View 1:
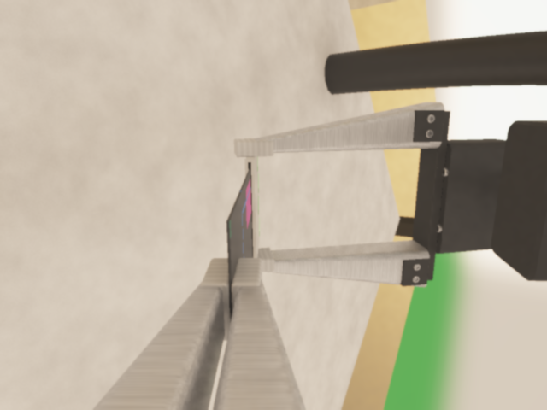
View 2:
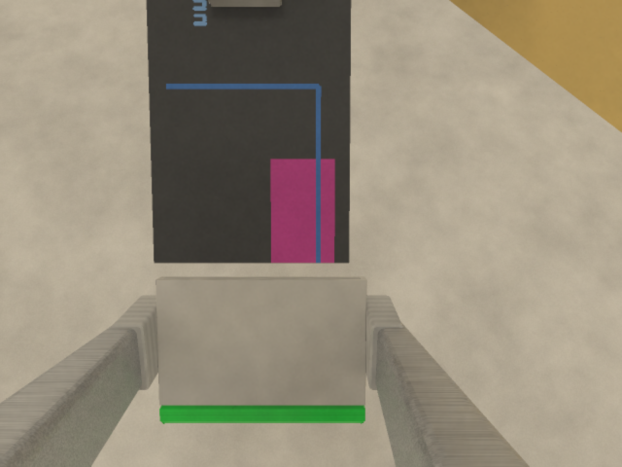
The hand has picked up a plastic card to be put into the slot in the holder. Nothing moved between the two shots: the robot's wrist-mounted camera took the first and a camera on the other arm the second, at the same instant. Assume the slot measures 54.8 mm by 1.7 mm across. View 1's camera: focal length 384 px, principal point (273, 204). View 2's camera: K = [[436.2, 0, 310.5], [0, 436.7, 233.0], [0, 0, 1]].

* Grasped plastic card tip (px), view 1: (250, 222)
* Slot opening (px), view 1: (250, 214)
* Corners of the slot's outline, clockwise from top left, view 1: (247, 163), (251, 163), (253, 261), (250, 261)
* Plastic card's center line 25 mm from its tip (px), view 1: (246, 238)
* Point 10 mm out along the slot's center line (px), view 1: (249, 220)
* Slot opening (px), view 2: (262, 278)
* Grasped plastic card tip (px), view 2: (251, 263)
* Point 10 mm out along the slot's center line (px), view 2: (261, 242)
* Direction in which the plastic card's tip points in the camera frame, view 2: [0.00, 1.00, 0.08]
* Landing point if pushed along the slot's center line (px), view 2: (251, 278)
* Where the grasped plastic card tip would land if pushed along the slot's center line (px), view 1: (251, 219)
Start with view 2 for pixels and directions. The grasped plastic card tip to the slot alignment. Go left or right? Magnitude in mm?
3 mm right
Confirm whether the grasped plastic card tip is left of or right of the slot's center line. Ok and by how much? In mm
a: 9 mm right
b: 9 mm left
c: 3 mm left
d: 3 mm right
c
